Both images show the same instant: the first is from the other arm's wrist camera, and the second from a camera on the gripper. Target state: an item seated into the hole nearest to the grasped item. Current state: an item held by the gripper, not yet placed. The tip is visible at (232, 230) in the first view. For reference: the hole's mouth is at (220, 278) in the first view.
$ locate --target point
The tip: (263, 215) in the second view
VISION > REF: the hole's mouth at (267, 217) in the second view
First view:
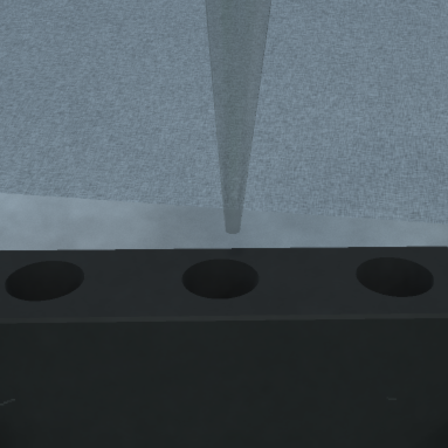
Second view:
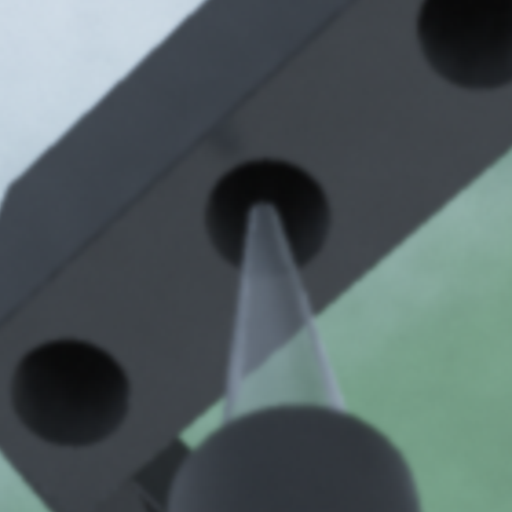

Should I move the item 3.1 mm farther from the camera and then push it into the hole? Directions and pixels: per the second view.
Not yet. Swing the item's back end 4° left, pivoting on its tip. Then make that move, and guide it straight in.
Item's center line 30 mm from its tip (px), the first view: (237, 29)
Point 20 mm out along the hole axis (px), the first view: (218, 158)
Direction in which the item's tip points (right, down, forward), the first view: [-0.02, 0.78, 0.62]
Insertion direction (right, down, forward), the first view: [0.00, 0.82, 0.57]
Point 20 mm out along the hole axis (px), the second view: (262, 298)
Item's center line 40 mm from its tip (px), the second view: (284, 420)
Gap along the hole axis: 7.4 mm
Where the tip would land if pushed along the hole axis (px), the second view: (265, 188)
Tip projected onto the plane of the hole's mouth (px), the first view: (232, 270)
